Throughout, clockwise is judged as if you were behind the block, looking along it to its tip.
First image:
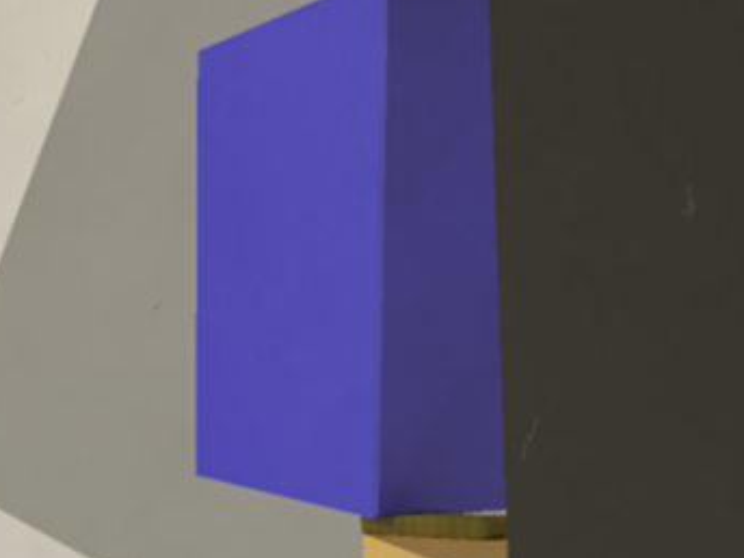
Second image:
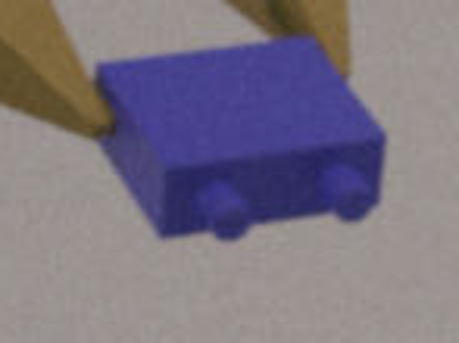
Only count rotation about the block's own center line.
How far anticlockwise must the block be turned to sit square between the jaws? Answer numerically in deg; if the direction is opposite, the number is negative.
-1
